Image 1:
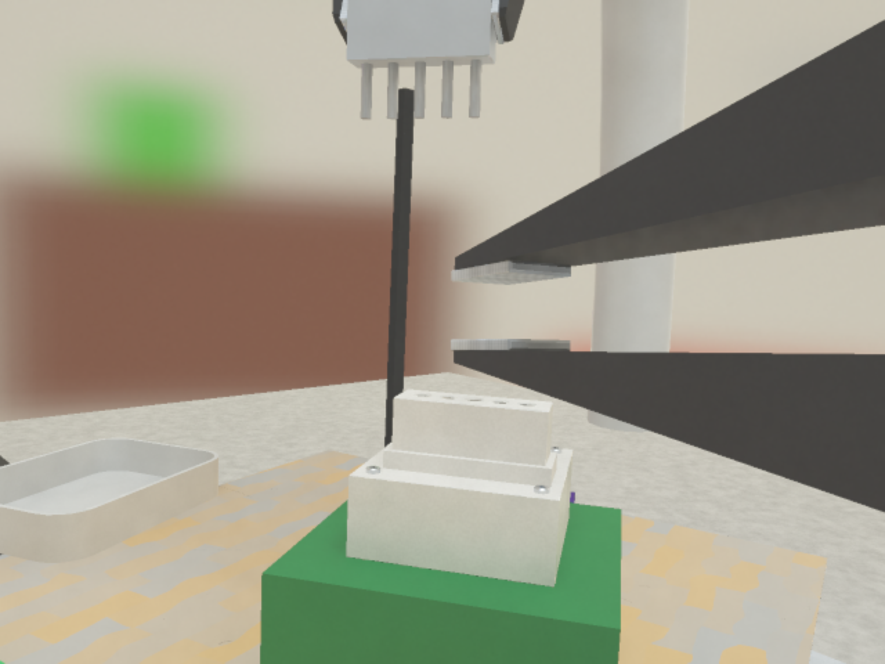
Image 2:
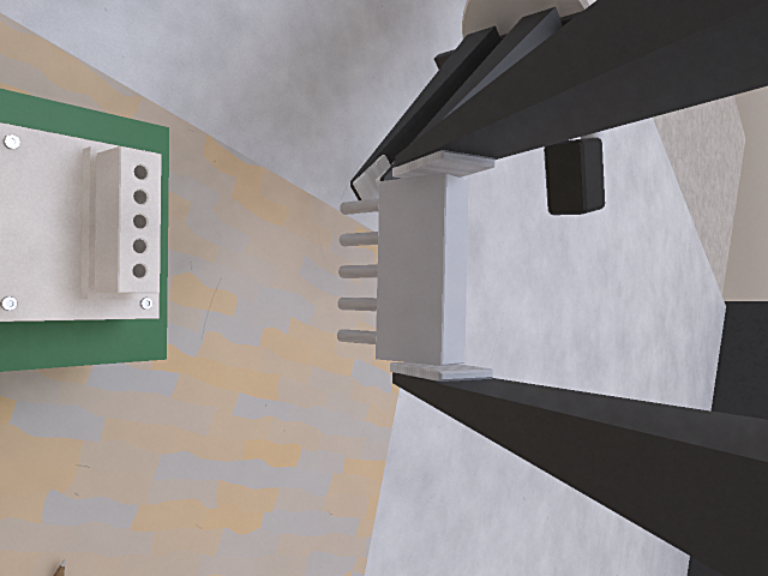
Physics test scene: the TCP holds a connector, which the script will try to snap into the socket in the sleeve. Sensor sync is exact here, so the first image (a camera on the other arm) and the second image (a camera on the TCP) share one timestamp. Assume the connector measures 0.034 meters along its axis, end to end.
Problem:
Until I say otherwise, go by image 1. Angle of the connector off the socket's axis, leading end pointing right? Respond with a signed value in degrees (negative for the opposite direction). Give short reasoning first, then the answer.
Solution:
Leading end at (419, 118)
30 mm back along its center line: (422, 8)
If it were straight, that would be at (423, 8)
The difference has a component of 1.4 px left
At about 3.58 px/mm, that's 1.4 / 3.58 = 0.4 mm
Its back end leans asin(0.4 / 30) = 1° that way, so its leading end points right
Answer: +1

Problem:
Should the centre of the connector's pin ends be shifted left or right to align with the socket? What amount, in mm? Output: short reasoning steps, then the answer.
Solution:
Leading end at (419, 118), socket at (474, 399)
Gap along the axis ≈ 81.3 mm
Pushed straight in, it lands at (407, 400)
Its miss has a component of 66.3 px left
Scale that way ≈ 3.34 px/mm
Offset = 66.3 / 3.34 = 19.9 mm
Answer: 19.9 mm right

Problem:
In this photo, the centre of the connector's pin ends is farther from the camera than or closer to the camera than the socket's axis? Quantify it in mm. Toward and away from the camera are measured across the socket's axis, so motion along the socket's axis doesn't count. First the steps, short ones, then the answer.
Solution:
Image 1: leading end at (419, 118), socket at (474, 399)
Image 2: leading end at (342, 271), socket at (140, 221)
Let g be the gap along the axis, d the offset away from image 1's camera, and s the offset to the right in image 1
s ≈ -19.8 mm
In image 1 it looks 78.6 mm out along the axis: 0.98 g + 0.19 d + 0.01 s = 78.6
In image 2 it looks 44.5 mm out along the axis: 0.49 g - 0.87 d = 44.5
Solving: g = 81.4 mm, d = -5.3 mm
Answer: 5.3 mm closer

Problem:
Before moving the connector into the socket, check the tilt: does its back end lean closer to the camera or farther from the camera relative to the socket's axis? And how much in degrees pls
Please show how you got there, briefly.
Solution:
Leading end at (419, 118)
30 mm back along its center line: (422, 8)
If it were straight, that would be at (423, 8)
The difference has a component of 0.1 px farther from the camera
At about 1.19 px/mm, that's 0.1 / 1.19 = 0.1 mm
Its back end leans asin(0.1 / 30) = 0° that way
Answer: 0 degrees
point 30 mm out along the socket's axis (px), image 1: (479, 300)
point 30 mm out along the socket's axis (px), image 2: (193, 213)
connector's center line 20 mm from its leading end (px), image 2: (404, 270)
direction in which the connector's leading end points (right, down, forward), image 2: [-0.76, 0.00, 0.65]
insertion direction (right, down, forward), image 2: [-0.76, 0.01, 0.65]
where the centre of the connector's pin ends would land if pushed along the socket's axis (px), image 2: (168, 277)

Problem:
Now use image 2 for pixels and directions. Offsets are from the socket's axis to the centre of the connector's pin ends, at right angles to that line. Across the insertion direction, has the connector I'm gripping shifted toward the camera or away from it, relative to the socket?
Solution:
It has shifted away from the camera.

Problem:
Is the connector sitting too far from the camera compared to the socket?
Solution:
Yes
